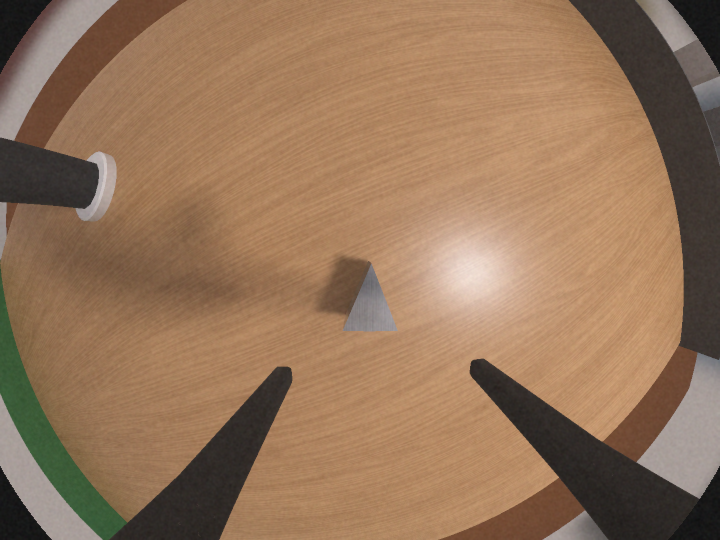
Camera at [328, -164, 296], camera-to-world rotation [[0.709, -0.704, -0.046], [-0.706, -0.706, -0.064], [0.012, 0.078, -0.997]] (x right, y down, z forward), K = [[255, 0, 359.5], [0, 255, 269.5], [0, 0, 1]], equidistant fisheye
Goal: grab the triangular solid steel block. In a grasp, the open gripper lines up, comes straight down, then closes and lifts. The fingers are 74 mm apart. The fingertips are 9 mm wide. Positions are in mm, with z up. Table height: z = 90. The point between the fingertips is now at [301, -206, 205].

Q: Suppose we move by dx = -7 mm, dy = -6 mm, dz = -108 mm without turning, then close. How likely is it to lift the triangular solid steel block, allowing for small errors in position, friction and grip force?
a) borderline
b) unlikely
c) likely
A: b

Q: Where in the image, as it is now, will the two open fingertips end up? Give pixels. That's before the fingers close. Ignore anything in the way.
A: [323, 322] and [413, 320]
